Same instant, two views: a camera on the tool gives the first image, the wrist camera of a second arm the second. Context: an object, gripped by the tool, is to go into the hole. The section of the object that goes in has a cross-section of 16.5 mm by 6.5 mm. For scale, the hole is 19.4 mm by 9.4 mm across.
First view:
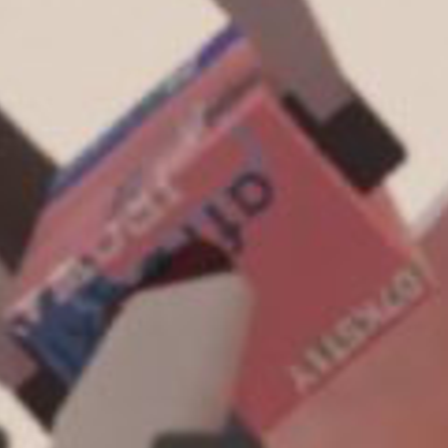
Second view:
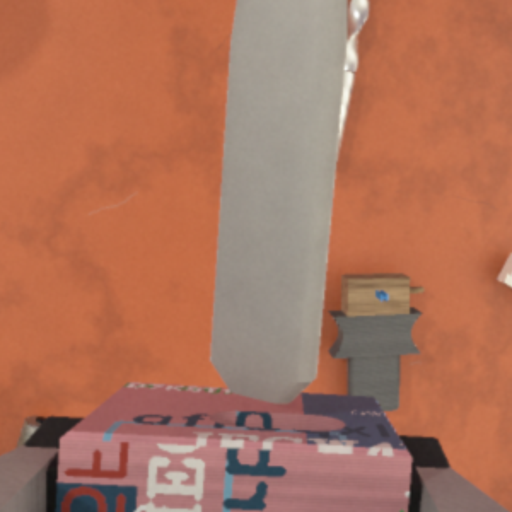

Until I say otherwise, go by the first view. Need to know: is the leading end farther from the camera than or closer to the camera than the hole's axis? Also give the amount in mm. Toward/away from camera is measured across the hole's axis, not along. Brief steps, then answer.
The first view: leading end at (192, 301), hole at (169, 300)
The second view: leading end at (260, 394), hole at (278, 420)
Let g be the gap along the axis, d the offset away from the first view's camera, and s the offset to the right in the first view
s ≈ 2.9 mm
In the first view it looks 0.0 mm out along the axis: 0.31 g + 0.95 d - 0.02 s = 0.0
In the second view it looks 3.5 mm out along the axis: 0.97 g + 0.17 d + 0.16 s = 3.5
Solving: g = 3.3 mm, d = -1.0 mm
Answer: closer, 1.0 mm
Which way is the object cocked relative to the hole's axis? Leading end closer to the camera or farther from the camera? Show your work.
If it were straight, the object would be seen about 18° from end-on
It's seen about 14° from end-on
Its tail end leans 18 - 14 = 4° closer to the camera, so its leading end points farther from the camera
Answer: farther
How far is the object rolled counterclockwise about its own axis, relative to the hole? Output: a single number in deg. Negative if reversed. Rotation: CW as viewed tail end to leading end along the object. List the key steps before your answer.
Across its leading end, its midline runs from (154, 310) to (230, 292)
Matched to the hole, that would run from (162, 326) to (221, 276)
So it's rolled about 28° clockwise
Answer: -28
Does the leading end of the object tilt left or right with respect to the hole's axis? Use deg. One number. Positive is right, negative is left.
6
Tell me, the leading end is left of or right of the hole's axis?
right
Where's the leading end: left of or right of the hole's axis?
right
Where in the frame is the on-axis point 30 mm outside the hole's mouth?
(164, 388)
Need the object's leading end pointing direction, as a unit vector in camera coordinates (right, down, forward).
[0.05, -0.10, 0.99]
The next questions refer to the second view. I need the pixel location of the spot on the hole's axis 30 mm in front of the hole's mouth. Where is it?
(293, 210)
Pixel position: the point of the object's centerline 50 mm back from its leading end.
(288, 32)
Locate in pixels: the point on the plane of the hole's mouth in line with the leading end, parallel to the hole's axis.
(258, 417)
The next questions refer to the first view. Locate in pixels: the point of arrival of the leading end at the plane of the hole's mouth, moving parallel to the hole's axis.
(192, 293)
